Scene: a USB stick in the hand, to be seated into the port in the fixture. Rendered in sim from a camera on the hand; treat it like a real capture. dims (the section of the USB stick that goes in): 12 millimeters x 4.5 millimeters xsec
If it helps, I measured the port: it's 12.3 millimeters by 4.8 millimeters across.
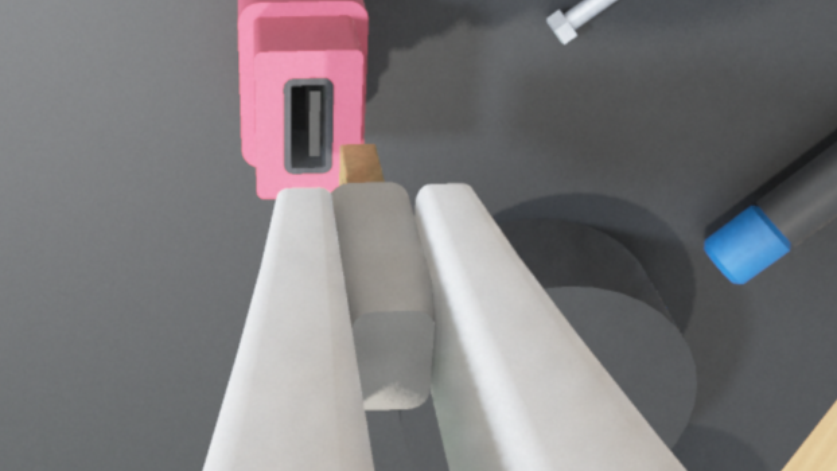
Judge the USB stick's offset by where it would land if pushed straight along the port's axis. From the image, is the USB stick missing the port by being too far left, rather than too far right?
No
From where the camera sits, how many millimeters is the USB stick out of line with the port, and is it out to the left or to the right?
5.0 mm, to the right
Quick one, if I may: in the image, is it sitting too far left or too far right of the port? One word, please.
right
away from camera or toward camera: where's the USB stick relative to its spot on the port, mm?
away from camera, 4.5 mm
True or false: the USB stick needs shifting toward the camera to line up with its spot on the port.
True
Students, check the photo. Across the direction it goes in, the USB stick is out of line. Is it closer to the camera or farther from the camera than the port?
Farther
